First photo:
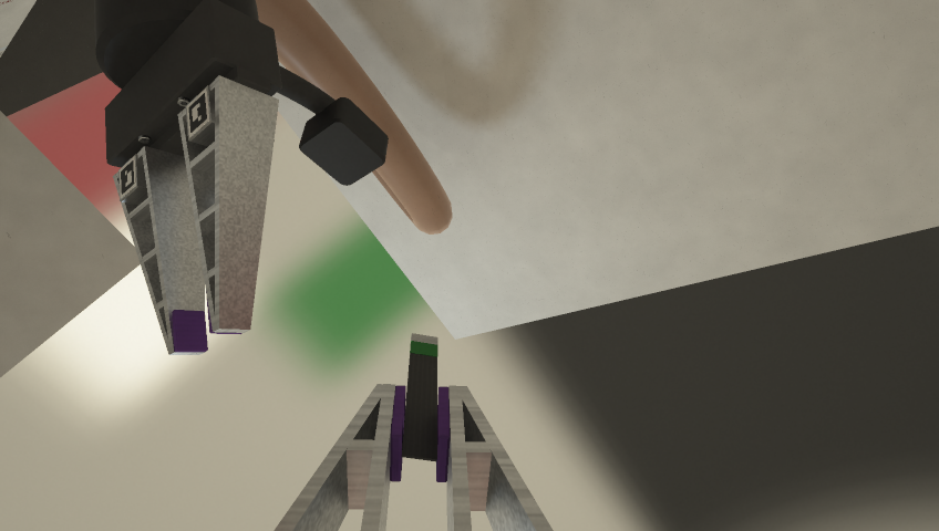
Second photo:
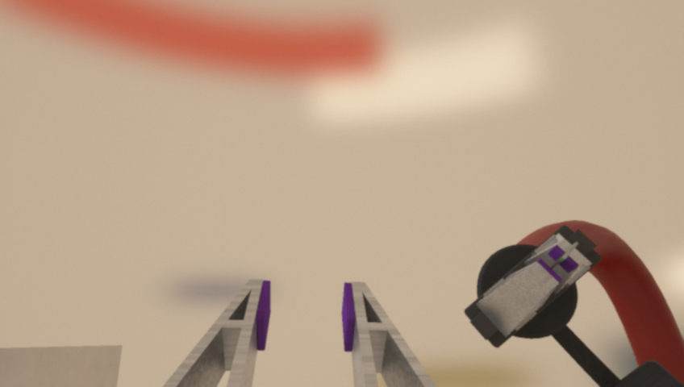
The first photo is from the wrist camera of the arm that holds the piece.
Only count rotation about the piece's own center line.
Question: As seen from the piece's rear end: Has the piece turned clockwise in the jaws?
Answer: yes
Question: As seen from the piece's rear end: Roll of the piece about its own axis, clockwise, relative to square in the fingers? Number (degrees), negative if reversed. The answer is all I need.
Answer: 9
